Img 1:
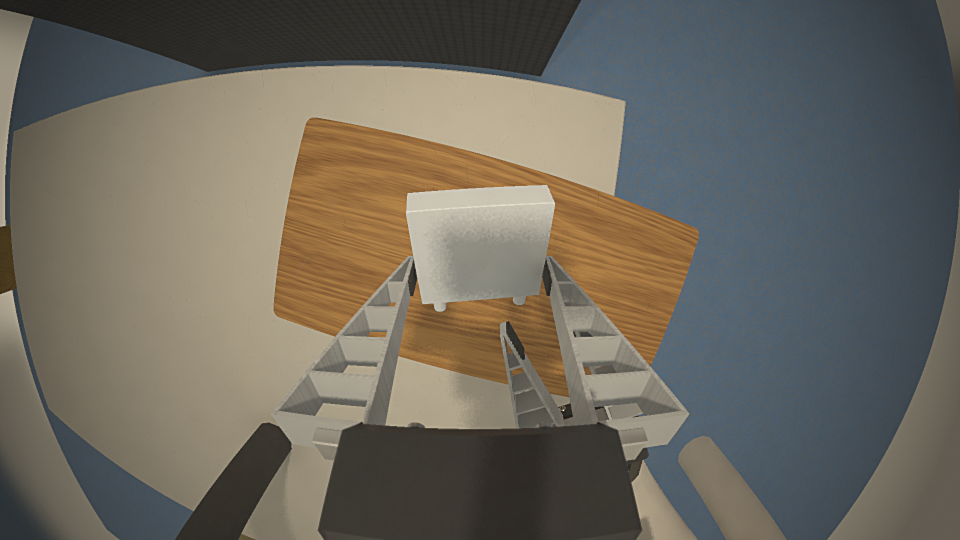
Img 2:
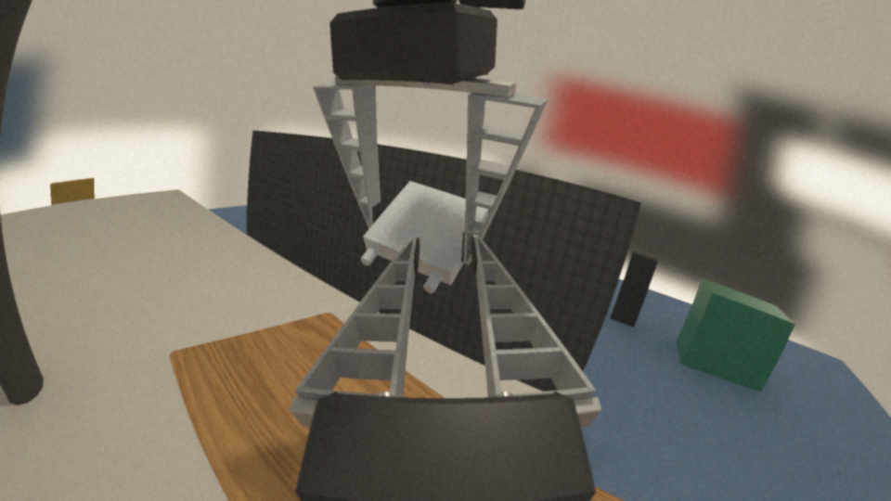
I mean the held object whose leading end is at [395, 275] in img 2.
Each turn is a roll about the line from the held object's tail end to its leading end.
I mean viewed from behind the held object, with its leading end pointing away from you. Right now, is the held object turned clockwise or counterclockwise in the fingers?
Counterclockwise
